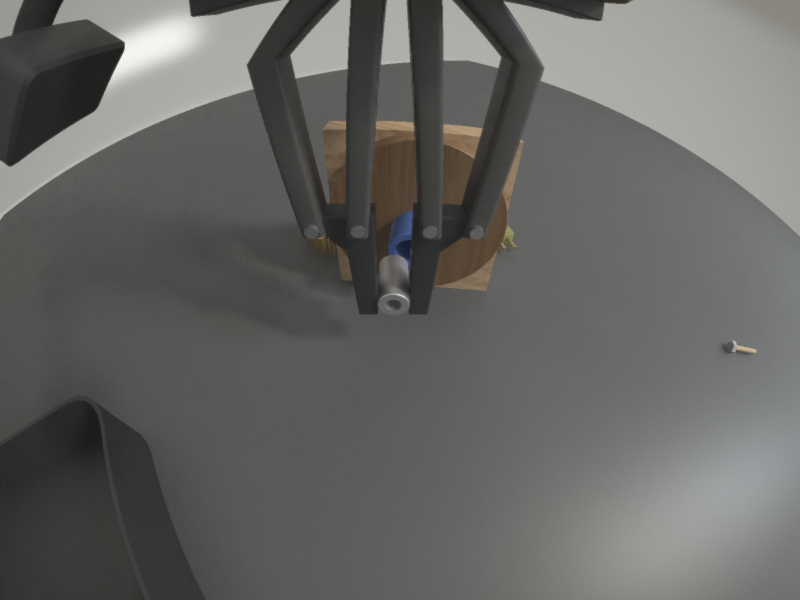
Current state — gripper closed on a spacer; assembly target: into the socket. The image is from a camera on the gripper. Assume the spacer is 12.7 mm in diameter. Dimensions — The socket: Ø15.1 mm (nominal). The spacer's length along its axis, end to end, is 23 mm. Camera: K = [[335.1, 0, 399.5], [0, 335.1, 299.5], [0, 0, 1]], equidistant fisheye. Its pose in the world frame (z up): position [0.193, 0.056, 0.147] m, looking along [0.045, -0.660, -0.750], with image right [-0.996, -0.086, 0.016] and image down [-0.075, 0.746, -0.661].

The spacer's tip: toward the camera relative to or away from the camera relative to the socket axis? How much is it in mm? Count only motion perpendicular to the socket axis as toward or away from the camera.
away, 2.0 mm
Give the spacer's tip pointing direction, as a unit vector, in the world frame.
[0.10, -1.00, -0.03]
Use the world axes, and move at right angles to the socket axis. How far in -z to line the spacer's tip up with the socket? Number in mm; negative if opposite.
-1.5
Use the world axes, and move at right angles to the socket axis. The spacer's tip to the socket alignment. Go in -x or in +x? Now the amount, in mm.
-x, 7.2 mm
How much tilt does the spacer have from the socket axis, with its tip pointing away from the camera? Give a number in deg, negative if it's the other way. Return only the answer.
+1.9
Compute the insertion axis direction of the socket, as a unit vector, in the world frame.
[0.00, -1.00, 0.00]
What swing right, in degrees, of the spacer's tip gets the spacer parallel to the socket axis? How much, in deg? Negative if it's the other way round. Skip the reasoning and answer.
+5.4
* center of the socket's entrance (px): [411, 252]
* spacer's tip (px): [393, 266]
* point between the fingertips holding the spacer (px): [393, 305]
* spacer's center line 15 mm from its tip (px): [393, 290]
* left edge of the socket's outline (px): [394, 250]
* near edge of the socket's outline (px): [413, 239]
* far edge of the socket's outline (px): [409, 264]
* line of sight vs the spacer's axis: 41.3°
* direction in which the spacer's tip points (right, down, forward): [-0.01, -0.73, 0.68]
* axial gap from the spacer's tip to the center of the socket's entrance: 8.0 mm
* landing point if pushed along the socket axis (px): [395, 254]
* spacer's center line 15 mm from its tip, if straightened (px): [390, 290]
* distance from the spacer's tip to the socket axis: 7.3 mm
